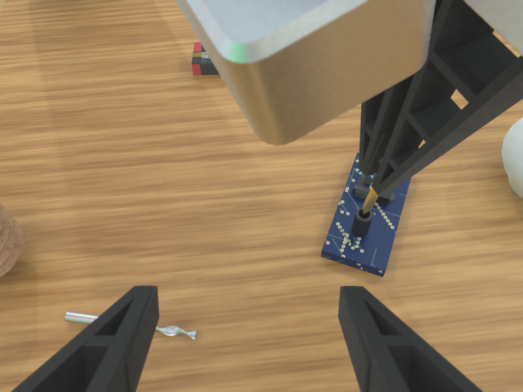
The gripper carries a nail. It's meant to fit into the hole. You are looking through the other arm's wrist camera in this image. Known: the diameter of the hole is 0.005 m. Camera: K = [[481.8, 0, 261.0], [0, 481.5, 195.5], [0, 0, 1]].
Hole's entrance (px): [364, 213]
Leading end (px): [363, 213]
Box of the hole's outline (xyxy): [358, 208, 370, 218]
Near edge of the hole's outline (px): [363, 218]
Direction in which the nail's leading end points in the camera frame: [-0.08, 0.53, 0.84]
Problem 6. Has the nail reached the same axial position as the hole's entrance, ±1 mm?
Yes
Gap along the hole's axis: 0.2 mm
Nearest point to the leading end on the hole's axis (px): [364, 213]
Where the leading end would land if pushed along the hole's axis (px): [363, 213]
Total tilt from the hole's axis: 6°
